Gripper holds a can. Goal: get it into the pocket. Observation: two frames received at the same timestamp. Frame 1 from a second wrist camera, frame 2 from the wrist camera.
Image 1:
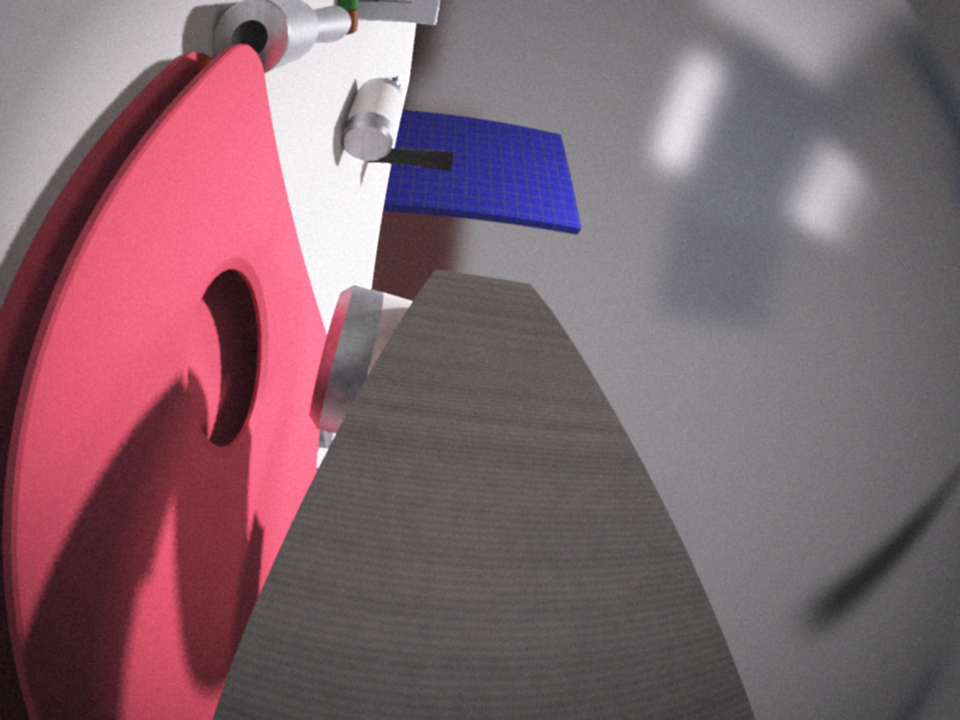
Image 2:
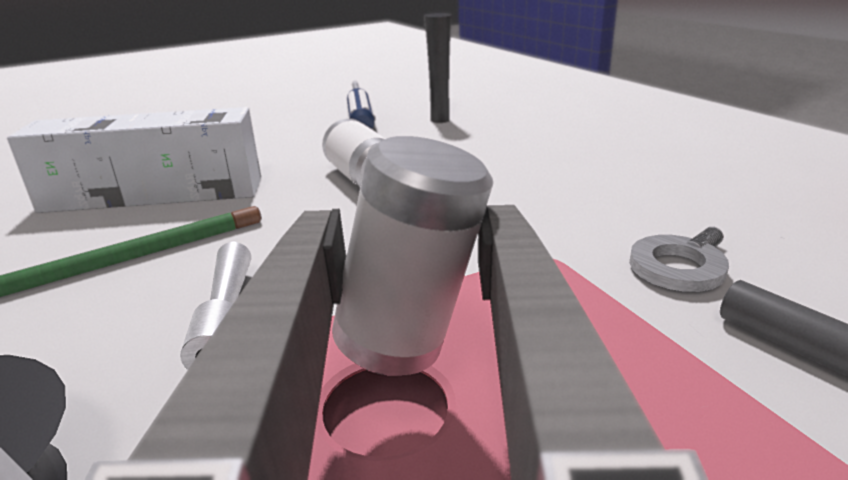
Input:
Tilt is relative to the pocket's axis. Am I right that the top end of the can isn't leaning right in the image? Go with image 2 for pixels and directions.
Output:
No

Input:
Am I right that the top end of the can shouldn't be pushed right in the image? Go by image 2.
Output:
Yes

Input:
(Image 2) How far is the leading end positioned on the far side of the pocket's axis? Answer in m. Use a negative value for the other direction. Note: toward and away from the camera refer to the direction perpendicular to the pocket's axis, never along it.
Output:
0.0037

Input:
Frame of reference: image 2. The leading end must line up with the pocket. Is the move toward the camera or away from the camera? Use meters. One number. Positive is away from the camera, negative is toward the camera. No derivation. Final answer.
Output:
-0.0037
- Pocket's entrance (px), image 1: (236, 358)
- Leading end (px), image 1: (323, 353)
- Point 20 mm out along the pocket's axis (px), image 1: (341, 365)
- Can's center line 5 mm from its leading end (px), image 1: (349, 360)
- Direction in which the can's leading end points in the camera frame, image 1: [-0.90, -0.25, -0.36]
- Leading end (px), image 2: (385, 342)
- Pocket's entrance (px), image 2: (385, 402)
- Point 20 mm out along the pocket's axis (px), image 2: (379, 339)
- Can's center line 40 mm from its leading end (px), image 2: (422, 197)
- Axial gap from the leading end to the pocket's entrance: 0.0161 m
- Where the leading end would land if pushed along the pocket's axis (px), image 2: (389, 392)
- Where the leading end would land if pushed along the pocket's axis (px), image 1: (243, 349)

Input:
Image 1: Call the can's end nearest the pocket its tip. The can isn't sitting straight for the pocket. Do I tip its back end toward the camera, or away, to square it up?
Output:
Toward

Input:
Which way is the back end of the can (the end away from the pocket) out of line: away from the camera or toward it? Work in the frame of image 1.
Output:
Away from the camera
